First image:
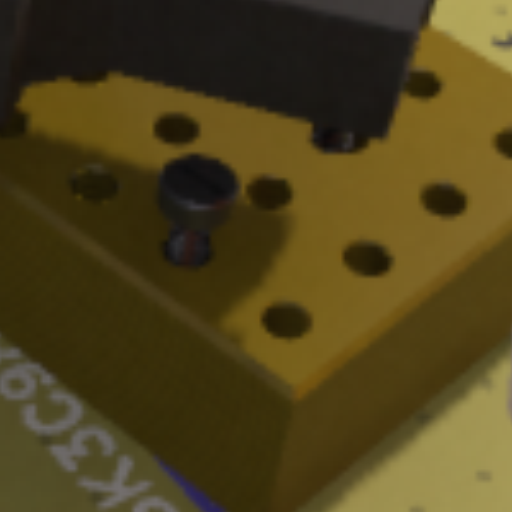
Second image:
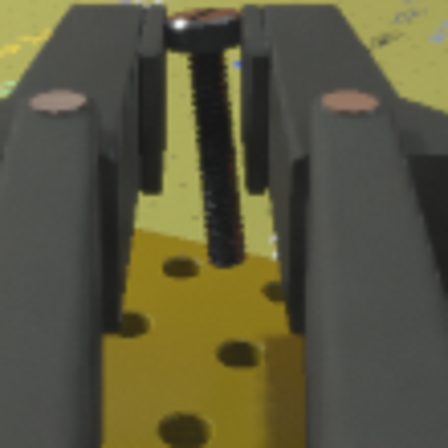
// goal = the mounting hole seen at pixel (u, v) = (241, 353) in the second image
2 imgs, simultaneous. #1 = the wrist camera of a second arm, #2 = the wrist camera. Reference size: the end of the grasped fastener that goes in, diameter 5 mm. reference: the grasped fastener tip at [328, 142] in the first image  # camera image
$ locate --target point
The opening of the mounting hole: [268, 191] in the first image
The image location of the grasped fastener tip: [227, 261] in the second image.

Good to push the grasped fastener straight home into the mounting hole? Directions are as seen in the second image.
Not yet. Tilt the grasped fastener's rear end 6 degrees right and 6 degrees to the near side, pivoting on its lower end. Shift the grasped fastener 1.8 mm right and 5.5 mm to the near side. Then guide it straight in.
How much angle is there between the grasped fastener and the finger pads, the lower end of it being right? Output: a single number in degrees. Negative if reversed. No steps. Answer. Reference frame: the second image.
6
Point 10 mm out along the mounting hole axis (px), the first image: [280, 133]
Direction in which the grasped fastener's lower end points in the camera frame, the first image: [-0.14, 0.75, 0.64]
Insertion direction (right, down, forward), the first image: [0.00, 0.73, 0.68]
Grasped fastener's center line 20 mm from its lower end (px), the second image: [211, 104]
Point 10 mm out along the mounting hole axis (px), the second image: [241, 279]
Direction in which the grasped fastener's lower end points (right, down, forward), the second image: [0.10, 0.98, 0.16]
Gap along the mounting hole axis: 9.2 mm
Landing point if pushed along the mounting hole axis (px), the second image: [227, 326]
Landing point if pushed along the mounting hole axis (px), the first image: [315, 196]
